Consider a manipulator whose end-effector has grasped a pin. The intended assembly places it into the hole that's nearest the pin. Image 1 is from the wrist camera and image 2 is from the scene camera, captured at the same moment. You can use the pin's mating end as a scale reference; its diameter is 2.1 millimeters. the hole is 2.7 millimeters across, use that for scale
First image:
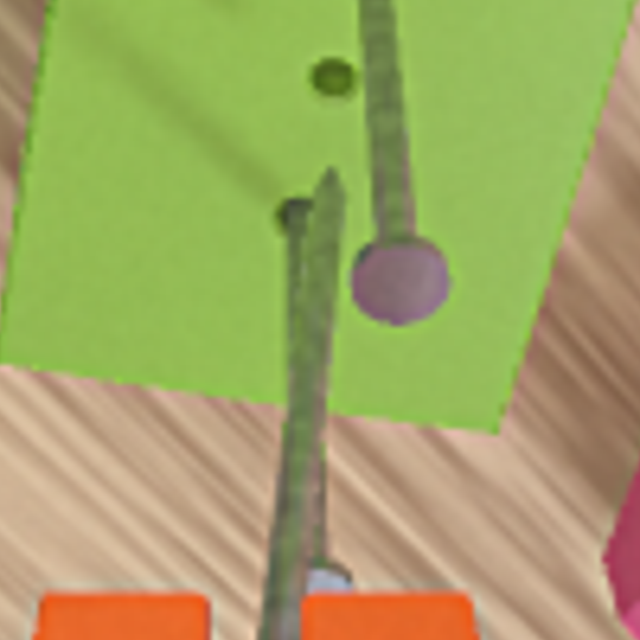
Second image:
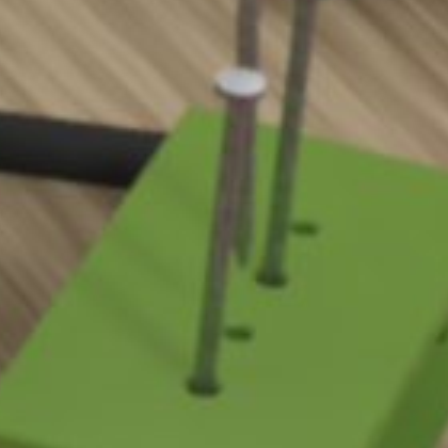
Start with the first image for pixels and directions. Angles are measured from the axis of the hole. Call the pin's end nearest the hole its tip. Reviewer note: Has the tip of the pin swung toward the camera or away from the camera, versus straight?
The tip has swung 2° away from the camera.
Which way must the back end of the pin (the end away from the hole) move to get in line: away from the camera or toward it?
Away from the camera
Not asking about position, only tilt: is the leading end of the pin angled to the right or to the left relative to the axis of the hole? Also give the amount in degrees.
Right, 5°
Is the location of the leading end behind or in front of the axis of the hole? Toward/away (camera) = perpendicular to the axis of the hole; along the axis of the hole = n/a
Behind
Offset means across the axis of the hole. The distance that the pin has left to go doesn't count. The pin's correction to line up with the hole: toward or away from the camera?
Toward
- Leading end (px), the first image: [332, 167]
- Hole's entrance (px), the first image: [333, 81]
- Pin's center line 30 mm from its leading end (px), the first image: [293, 518]
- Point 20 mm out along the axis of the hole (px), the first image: [344, 288]
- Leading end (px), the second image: [241, 270]
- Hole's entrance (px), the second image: [237, 330]
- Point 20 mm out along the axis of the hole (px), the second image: [260, 150]
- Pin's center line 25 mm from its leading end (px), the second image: [248, 32]
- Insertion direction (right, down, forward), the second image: [-0.07, 0.85, 0.52]
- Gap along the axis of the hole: 7 mm
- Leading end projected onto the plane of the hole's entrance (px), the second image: [233, 336]
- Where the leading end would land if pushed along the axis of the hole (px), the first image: [328, 96]
